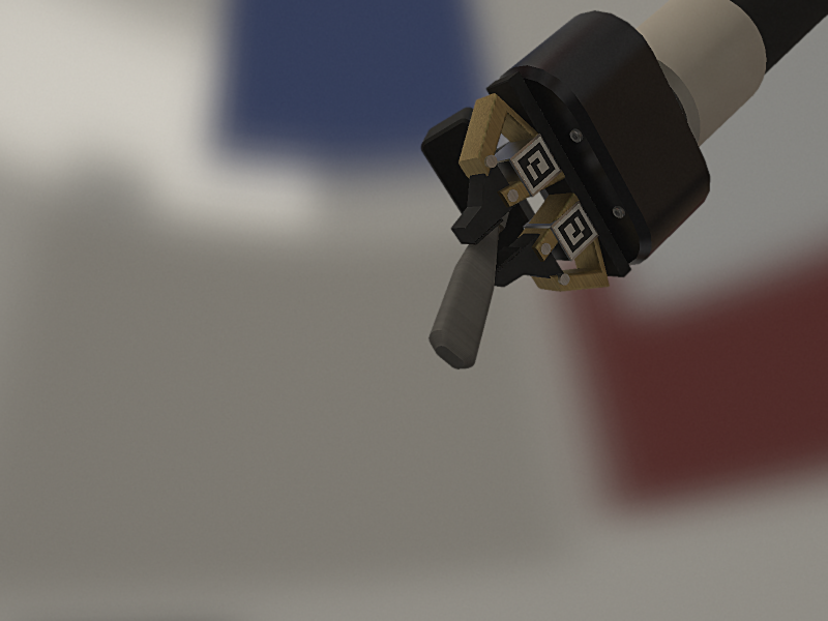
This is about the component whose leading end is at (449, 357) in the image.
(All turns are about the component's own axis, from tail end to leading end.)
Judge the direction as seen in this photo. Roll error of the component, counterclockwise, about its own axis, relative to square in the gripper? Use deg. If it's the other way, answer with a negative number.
16
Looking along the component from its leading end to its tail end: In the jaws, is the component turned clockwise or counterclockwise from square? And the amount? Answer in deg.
16° counterclockwise
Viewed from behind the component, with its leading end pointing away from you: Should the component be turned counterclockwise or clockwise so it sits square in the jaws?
Counterclockwise
